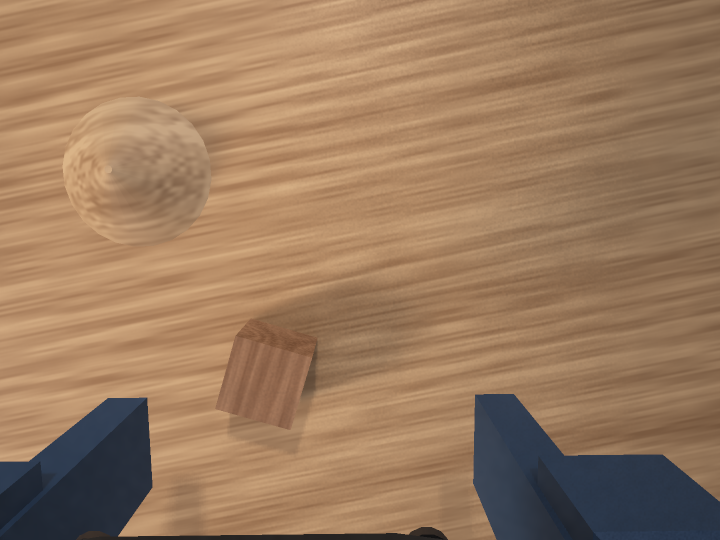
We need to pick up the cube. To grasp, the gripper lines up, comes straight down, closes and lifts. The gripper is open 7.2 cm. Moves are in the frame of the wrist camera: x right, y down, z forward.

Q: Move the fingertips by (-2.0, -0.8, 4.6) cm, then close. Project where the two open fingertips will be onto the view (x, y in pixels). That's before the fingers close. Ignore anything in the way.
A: (145, 368) and (377, 366)

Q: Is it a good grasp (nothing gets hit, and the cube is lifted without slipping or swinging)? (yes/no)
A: yes
